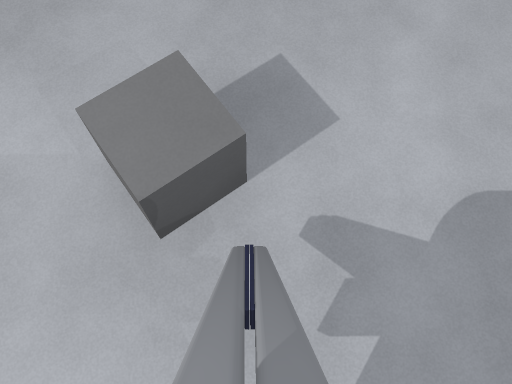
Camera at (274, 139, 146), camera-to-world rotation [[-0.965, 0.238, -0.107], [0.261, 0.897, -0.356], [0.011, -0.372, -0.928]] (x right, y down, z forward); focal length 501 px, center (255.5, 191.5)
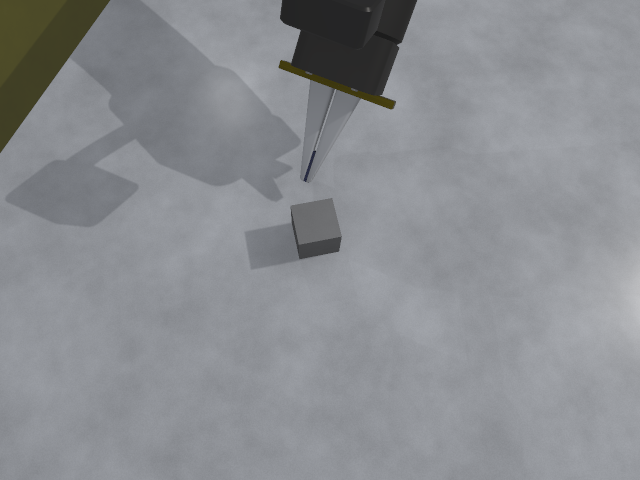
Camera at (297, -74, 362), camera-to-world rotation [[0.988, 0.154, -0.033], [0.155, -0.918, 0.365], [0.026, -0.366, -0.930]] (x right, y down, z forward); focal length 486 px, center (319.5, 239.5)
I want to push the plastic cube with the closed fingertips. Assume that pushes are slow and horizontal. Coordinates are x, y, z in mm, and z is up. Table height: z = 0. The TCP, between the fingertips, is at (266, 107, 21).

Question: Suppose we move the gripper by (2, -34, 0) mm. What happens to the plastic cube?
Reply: It slides, and turns counterclockwise by about 20° (seen from above).
